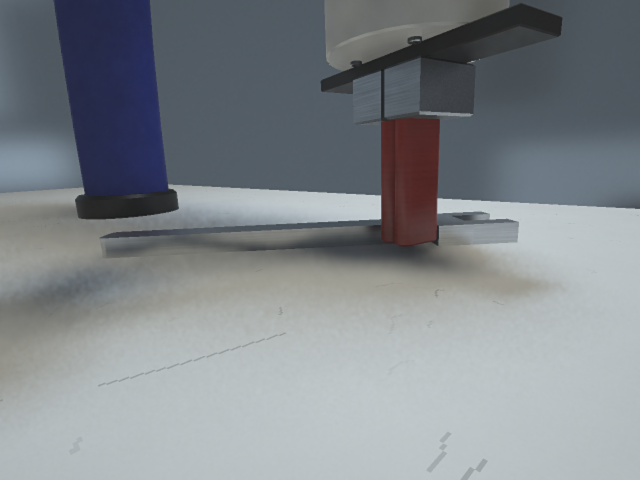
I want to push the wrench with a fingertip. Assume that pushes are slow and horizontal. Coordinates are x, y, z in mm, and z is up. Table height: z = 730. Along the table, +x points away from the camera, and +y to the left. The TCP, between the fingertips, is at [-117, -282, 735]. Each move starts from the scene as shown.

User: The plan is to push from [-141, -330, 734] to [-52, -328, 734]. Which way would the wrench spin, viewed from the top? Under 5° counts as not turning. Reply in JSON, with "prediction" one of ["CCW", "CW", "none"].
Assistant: {"prediction": "CCW"}

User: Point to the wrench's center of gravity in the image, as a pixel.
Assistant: [325, 234]

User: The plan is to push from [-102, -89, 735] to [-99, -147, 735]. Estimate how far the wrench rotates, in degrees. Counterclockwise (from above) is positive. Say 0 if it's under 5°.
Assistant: 0

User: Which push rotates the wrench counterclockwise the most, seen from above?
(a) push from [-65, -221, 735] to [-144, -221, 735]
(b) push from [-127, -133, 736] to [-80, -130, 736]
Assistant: (a)
